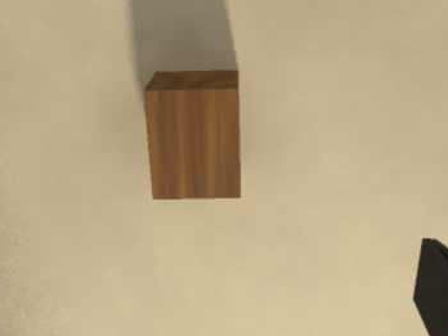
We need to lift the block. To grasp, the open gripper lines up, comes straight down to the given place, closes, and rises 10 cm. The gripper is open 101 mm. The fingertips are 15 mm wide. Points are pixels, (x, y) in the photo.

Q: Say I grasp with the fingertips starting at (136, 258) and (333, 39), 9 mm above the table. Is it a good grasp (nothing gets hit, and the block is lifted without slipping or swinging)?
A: No
